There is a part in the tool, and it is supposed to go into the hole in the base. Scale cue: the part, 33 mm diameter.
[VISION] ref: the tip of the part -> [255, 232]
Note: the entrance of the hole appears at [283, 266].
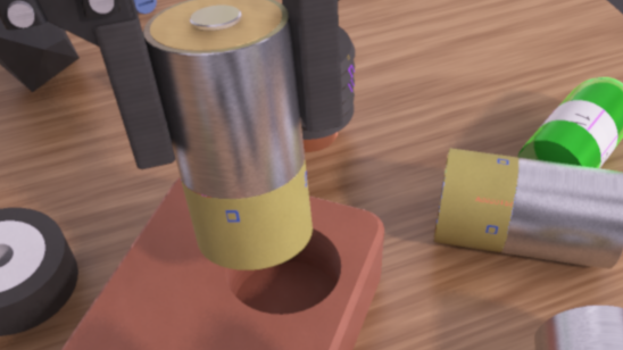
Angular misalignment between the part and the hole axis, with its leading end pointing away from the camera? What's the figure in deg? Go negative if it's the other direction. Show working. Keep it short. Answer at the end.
If it were straight, the part would be seen about 41° from end-on
It's seen about 52° from end-on
Its rear end leans 52 - 41 = 11° farther from the camera, so its leading end points closer to the camera
Final answer: -11
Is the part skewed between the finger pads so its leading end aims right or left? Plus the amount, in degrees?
0 degrees
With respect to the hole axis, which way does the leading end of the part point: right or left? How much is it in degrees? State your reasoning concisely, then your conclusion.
Leading end at [255, 232]
50 mm back along its center line: [224, 67]
If it were straight, that would be at [232, 87]
The difference has a component of 6.1 px left
At about 4.35 px/mm, that's 6.1 / 4.35 = 1.4 mm
Its rear end leans asin(1.4 / 50) = 2° that way, so its leading end points right
Final answer: Right, 2 degrees
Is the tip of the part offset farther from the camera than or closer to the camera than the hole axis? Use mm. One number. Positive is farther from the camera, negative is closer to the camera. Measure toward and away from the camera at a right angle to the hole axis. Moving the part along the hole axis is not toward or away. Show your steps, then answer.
Leading end at [255, 232], hole at [283, 266]
Gap along the axis ≈ 18.4 mm
Pushed straight in, it lands at [261, 271]
Its miss has a component of 2.4 px closer to the camera
Scale that way ≈ 2.55 px/mm
Offset = 2.4 / 2.55 = 0.9 mm
Final answer: -0.9
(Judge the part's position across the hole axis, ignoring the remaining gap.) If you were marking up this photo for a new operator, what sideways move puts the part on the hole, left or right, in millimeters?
Right, 7.0 mm
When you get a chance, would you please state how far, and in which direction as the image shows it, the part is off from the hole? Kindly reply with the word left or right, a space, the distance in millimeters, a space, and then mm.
left 7.0 mm
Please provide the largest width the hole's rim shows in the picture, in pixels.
116 px
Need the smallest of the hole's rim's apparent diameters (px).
90 px
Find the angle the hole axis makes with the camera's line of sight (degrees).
38 degrees
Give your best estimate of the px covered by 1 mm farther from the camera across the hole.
2.5
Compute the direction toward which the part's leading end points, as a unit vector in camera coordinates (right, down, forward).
[0.06, 0.72, 0.69]
